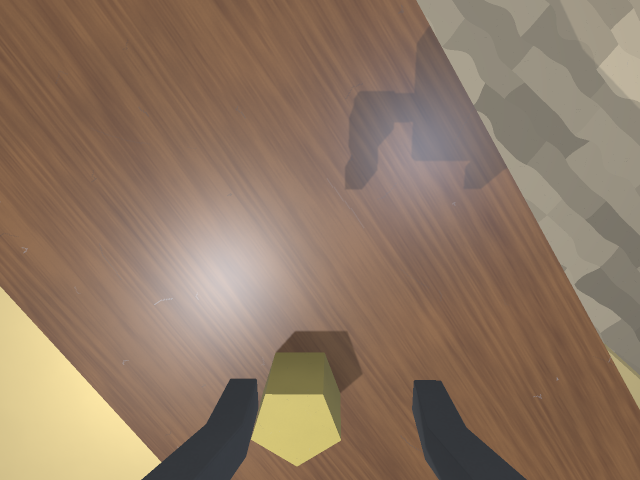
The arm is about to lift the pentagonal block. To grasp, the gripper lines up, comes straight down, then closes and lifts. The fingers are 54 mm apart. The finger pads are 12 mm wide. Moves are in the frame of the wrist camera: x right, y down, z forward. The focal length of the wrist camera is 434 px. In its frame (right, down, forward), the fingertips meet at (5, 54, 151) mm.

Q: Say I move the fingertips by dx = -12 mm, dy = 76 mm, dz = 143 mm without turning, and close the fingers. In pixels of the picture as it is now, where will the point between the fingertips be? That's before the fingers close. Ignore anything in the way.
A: (310, 431)

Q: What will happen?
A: It slips out as the fingers close.
